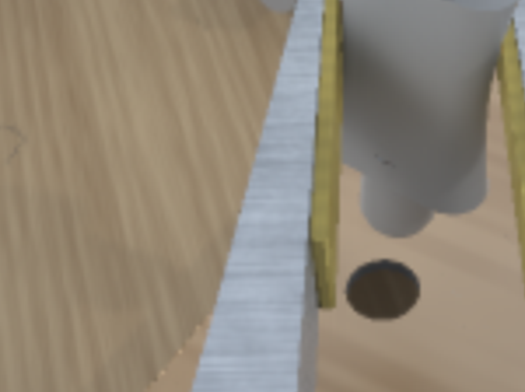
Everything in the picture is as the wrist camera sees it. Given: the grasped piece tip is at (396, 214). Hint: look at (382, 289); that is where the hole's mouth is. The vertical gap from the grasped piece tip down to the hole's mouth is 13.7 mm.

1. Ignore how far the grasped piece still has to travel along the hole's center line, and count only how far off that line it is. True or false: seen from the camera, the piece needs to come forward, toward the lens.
False
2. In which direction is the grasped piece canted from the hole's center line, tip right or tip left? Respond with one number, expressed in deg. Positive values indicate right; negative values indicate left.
-8
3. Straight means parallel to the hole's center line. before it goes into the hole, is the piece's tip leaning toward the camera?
yes
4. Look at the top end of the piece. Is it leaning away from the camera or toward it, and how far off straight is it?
Away from the camera, 2 degrees
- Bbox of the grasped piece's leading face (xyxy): [364, 191, 427, 237]
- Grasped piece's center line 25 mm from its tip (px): (420, 29)
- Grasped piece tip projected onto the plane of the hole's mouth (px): (400, 299)
